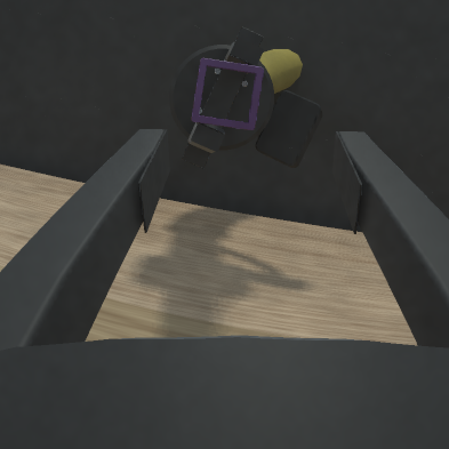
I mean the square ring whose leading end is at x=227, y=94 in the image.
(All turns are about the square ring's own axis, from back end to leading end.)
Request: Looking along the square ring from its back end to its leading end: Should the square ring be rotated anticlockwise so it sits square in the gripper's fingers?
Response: Yes
